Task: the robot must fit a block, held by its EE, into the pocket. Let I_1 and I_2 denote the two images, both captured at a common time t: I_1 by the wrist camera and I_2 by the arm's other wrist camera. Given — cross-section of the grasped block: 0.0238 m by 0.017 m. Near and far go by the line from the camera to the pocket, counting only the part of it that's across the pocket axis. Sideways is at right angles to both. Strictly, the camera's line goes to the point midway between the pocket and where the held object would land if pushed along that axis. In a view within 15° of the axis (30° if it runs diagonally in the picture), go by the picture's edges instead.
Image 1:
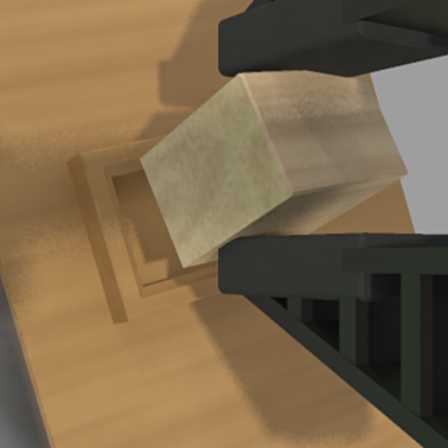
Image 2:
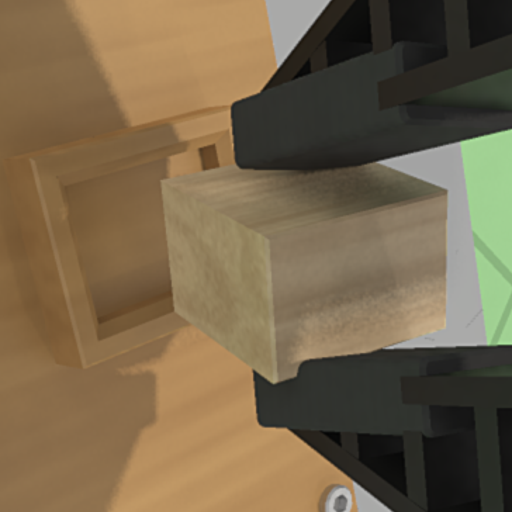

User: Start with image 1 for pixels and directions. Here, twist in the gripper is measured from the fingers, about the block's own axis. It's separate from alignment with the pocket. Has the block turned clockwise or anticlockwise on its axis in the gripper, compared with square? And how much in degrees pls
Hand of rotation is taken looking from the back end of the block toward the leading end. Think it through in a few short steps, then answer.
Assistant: Across its leading end, its midline runs from [201, 151] to [243, 254]
Square in the fingers, that would run from [209, 151] to [234, 255]
So it's rolled about 11° anticlockwise
Answer: 11° anticlockwise
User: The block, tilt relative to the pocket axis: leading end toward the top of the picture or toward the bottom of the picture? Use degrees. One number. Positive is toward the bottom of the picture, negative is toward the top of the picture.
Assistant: +10
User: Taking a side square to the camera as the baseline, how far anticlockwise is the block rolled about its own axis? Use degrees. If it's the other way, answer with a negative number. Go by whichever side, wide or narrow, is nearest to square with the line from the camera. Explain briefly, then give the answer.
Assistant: Across its leading end, its midline runs from [201, 151] to [243, 254]
Square to the camera, that would run from [188, 156] to [254, 248]
So it's rolled about 18° clockwise
Answer: -18
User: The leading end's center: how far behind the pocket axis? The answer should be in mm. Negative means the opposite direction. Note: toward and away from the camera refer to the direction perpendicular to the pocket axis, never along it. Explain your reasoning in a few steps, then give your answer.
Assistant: Image 1: leading end at [221, 202], pocket at [199, 212]
Image 2: leading end at [251, 226], pocket at [165, 231]
Let g be the gap along the axis, d the offset away from image 1's camera, and s the offset downward in image 1
s ≈ -0.2 mm
In image 1 it looks 3.7 mm out along the axis: 0.46 g + 0.89 d = 3.7
In image 2 it looks 10.7 mm out along the axis: 0.59 g - 0.74 d - 0.31 s = 10.7
Solving: g = 14.1 mm, d = -3.1 mm
Answer: -3.1
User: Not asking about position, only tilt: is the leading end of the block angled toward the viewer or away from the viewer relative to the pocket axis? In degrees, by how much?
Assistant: 15° toward
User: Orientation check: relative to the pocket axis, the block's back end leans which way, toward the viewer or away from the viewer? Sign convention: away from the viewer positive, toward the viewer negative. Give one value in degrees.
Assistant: +15
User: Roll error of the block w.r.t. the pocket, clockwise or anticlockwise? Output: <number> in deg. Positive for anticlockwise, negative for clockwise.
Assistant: -1
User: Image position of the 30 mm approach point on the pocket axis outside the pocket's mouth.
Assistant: [293, 176]
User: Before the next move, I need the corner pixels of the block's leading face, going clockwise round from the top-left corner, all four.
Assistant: [138, 160], [257, 144], [297, 241], [181, 269]
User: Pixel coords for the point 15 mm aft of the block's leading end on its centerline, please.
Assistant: [283, 158]
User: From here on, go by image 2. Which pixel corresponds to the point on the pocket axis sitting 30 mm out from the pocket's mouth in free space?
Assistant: [321, 236]
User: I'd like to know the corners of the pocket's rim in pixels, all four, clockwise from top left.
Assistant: [71, 186], [222, 143], [248, 270], [105, 325]
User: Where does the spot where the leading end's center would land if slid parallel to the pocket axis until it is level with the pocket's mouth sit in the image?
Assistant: [183, 224]
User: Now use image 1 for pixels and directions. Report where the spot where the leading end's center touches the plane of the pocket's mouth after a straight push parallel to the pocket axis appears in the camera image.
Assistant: [183, 217]
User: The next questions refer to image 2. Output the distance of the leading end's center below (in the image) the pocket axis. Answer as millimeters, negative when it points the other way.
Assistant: -1.0
